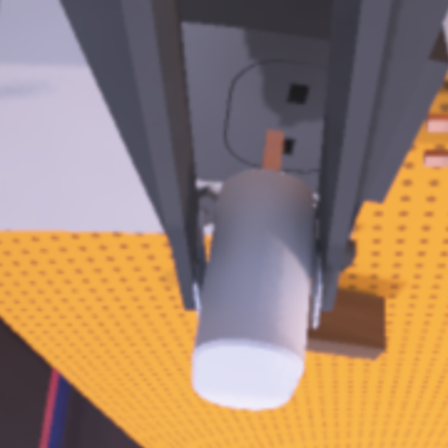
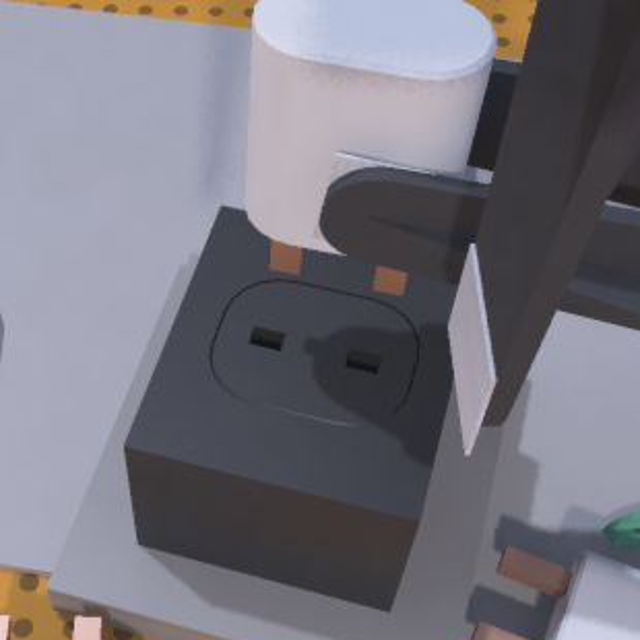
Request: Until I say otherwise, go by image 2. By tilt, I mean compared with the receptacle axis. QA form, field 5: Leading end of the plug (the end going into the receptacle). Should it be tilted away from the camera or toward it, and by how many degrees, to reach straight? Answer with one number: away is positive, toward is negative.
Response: 2.6°
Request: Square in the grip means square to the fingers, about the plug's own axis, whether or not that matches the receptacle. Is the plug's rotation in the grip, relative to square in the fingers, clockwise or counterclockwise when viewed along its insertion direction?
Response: Clockwise
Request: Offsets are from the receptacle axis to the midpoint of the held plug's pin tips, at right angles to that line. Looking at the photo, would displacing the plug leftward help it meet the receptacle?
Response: Yes
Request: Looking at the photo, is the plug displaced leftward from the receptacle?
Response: No
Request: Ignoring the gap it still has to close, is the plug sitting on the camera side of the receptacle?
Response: No
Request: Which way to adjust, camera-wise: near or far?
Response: Near.
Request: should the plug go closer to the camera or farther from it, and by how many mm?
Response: closer to the camera, 5.2 mm
